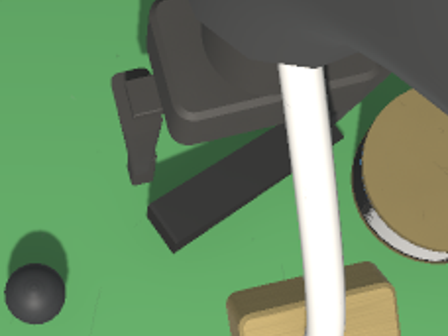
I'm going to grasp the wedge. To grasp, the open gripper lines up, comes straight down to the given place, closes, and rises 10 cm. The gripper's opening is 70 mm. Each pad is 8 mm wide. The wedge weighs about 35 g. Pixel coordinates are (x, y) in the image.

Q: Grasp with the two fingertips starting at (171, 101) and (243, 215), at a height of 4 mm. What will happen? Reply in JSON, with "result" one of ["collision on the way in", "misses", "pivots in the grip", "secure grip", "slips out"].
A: {"result": "secure grip"}
